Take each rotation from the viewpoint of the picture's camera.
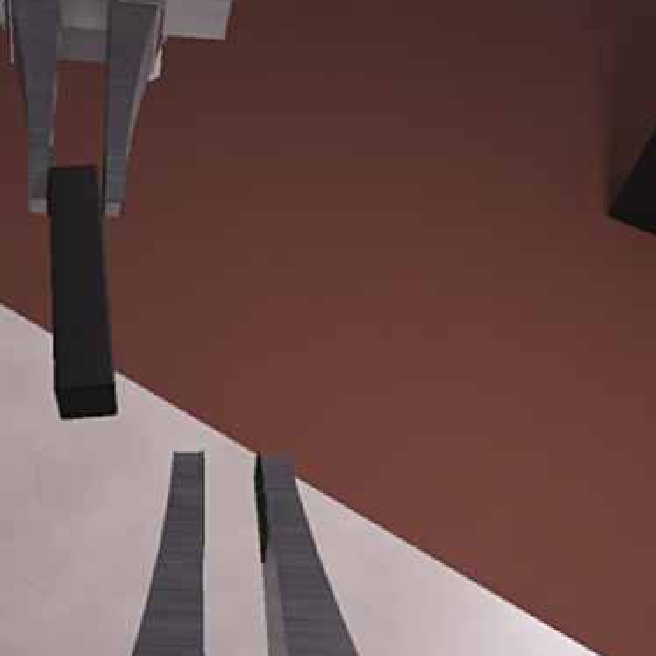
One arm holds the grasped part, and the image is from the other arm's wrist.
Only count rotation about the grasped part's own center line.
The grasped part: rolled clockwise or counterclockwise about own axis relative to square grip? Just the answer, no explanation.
Counterclockwise
